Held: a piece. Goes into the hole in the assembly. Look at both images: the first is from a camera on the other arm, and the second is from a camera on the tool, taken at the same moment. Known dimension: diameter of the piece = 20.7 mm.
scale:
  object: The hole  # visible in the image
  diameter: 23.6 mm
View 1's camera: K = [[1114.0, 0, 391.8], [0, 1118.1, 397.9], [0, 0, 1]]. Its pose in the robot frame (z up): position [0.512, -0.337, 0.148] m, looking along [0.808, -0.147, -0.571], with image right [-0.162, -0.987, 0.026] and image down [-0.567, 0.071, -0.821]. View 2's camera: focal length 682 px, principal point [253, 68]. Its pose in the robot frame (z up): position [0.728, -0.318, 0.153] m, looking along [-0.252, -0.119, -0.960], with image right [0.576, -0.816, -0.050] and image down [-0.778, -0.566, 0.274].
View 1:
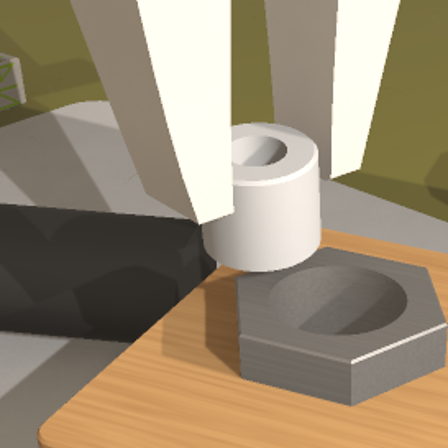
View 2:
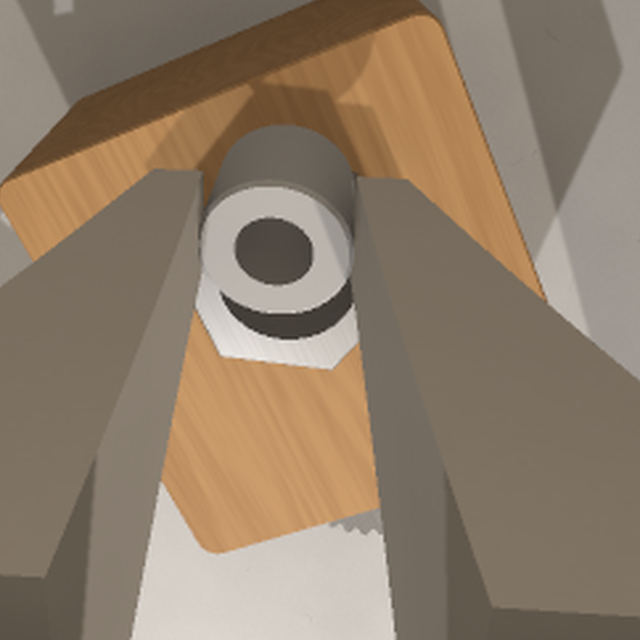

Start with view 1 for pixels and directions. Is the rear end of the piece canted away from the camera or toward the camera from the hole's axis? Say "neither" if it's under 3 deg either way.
Toward
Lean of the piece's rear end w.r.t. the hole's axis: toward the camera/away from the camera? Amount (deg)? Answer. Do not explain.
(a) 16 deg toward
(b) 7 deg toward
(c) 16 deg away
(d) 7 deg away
b
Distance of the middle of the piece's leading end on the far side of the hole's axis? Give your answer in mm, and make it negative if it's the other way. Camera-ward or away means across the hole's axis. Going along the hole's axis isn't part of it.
+14
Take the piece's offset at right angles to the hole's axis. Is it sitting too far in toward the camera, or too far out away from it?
Too far out away from it
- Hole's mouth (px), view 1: [338, 298]
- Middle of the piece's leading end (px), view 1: [262, 237]
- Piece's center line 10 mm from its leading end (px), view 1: [258, 188]
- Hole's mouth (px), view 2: [287, 279]
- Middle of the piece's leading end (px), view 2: [286, 185]
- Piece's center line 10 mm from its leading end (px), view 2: [279, 221]
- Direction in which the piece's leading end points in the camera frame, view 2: [0.14, -0.34, 0.93]
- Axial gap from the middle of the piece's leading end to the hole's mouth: 4 mm
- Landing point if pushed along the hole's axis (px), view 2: [286, 173]
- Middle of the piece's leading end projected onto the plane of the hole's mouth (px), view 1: [263, 259]
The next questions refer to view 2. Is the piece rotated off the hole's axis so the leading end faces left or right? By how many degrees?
5 deg right
